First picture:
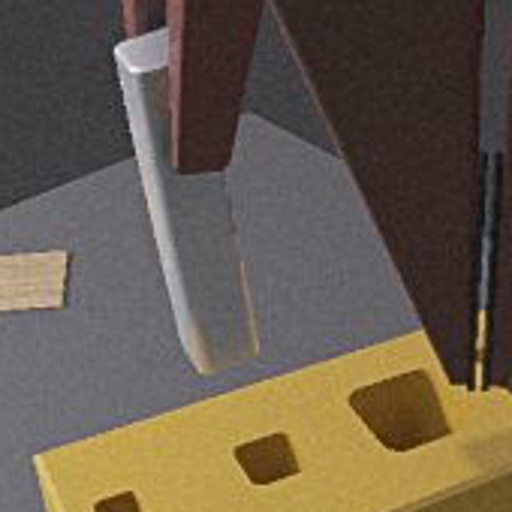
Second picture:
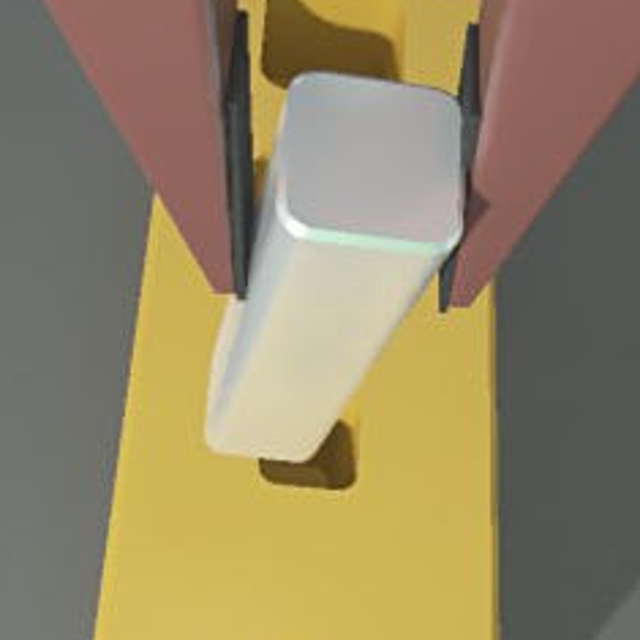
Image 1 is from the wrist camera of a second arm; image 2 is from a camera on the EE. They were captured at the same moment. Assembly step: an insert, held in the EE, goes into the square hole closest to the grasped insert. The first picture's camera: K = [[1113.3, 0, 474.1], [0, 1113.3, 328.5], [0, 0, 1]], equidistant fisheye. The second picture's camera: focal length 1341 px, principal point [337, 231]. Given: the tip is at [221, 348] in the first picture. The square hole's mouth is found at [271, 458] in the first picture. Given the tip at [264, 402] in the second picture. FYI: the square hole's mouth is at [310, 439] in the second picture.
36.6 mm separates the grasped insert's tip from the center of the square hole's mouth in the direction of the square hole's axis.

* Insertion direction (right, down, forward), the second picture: [-0.16, 0.49, 0.86]
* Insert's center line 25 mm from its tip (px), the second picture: [284, 359]
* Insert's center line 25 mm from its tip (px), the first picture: [205, 280]
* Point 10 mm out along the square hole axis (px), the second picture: [317, 420]
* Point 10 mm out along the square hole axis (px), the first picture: [269, 433]
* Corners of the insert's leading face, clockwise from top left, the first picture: [182, 342], [236, 320], [260, 353], [205, 377]
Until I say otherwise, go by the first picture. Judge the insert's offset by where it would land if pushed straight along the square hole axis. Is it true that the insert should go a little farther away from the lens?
No
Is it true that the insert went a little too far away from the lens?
Yes
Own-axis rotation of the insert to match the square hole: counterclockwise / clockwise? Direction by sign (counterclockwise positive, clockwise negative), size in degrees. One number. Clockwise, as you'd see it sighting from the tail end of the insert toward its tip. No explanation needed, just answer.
0
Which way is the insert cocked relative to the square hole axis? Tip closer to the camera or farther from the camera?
Farther
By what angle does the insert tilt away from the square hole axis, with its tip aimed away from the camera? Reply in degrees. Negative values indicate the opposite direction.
+3
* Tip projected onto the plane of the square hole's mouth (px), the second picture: [243, 475]
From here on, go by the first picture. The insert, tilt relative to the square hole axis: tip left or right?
Right
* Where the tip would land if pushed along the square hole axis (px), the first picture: [228, 442]
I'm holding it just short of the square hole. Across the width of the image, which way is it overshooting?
To the left.
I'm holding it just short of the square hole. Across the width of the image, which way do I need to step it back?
To the right.
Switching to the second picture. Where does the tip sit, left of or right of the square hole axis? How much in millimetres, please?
10 mm left
